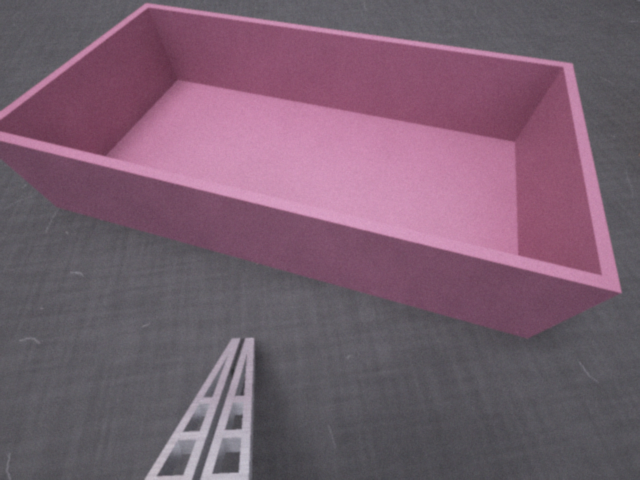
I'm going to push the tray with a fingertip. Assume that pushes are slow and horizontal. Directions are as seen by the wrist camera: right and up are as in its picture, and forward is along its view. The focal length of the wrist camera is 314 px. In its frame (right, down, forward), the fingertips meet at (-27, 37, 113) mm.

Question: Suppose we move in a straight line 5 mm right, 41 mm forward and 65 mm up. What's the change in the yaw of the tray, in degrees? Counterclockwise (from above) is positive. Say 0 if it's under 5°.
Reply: -8

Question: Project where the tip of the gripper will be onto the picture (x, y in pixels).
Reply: (273, 183)

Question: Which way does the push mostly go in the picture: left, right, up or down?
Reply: up

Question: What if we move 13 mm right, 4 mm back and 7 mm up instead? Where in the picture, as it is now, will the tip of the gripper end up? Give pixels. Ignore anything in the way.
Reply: (278, 325)

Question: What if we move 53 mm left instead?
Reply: (96, 343)

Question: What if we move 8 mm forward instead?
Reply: (248, 335)
